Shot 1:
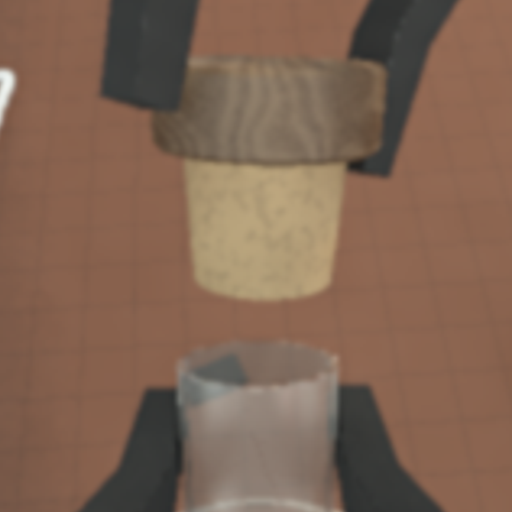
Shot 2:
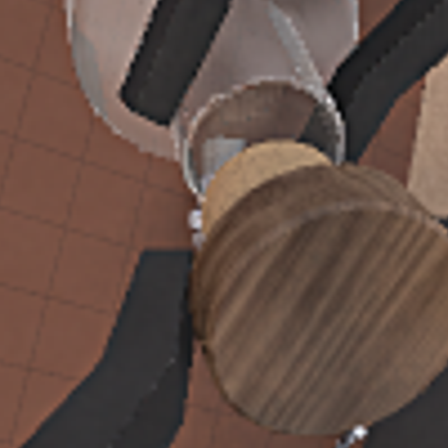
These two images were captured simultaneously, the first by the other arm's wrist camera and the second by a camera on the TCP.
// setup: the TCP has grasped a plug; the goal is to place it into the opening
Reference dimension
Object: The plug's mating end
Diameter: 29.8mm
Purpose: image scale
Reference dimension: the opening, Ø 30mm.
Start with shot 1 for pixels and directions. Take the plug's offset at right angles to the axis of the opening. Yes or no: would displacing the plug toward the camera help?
Yes
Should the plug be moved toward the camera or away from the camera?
toward the camera
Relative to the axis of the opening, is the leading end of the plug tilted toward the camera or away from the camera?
away
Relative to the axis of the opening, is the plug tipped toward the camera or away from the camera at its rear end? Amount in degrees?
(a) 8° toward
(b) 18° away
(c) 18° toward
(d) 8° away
a
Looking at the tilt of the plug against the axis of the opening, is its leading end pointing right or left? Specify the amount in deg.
2° left
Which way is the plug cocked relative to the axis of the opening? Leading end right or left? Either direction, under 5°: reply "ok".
ok
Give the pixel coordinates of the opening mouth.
(257, 361)
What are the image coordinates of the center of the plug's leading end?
(262, 276)
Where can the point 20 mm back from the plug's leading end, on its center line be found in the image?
(264, 174)
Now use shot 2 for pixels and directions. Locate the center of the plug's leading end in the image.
(273, 209)
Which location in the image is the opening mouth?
(265, 153)
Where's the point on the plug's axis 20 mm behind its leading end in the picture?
(305, 263)
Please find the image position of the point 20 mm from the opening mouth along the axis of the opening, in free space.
(288, 212)
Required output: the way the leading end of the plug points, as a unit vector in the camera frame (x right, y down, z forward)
[-0.30, -0.46, 0.84]
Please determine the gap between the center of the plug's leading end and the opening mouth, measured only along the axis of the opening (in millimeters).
17.2
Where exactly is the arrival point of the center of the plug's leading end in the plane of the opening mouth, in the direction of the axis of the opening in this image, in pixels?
(254, 159)
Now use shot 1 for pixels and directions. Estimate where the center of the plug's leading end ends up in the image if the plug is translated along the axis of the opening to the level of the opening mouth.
(263, 358)
